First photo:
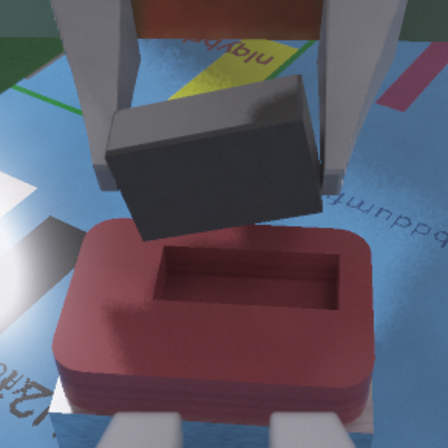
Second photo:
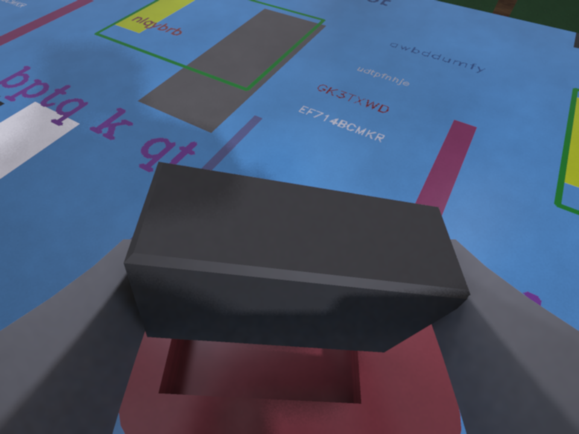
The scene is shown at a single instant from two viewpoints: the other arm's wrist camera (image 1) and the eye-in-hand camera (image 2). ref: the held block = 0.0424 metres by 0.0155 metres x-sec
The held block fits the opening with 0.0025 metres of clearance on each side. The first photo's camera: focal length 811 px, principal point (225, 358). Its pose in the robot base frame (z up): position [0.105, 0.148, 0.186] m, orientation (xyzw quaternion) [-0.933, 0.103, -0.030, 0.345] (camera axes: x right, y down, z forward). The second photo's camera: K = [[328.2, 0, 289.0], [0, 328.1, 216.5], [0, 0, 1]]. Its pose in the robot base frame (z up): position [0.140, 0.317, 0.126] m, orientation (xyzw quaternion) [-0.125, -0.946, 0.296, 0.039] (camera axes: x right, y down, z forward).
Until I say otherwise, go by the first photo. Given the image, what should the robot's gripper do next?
Tilt the held block's back end 14 degrees to the right and 2 degrees further from the camera, pivoting on its bottom. Twist it 3 degrees clockwise, as seen from its back end. Move the held block 4 mm to the right and 3 mm further from the camera. Then push it straight in.
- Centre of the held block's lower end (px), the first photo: (232, 207)
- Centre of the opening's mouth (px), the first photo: (248, 276)
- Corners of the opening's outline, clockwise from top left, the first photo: (163, 245), (339, 254), (339, 310), (152, 299)
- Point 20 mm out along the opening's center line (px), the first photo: (248, 216)
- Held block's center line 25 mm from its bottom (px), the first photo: (204, 119)
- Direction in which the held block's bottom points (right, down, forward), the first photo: [0.25, 0.60, 0.76]
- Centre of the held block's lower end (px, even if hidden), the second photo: (273, 305)
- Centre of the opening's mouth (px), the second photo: (263, 352)
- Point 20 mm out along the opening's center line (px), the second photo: (256, 329)
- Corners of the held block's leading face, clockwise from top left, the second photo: (171, 262), (366, 283), (377, 348), (154, 333)
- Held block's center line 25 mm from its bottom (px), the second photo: (310, 233)
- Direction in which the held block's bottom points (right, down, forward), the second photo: [-0.23, 0.59, 0.77]
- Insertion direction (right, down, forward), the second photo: [0.00, 0.57, 0.82]
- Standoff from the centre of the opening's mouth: 25 mm
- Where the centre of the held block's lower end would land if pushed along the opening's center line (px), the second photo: (277, 339)
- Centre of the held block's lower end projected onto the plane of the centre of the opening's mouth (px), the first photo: (233, 284)
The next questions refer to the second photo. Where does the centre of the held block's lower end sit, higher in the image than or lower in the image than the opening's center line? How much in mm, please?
Higher, 3 mm
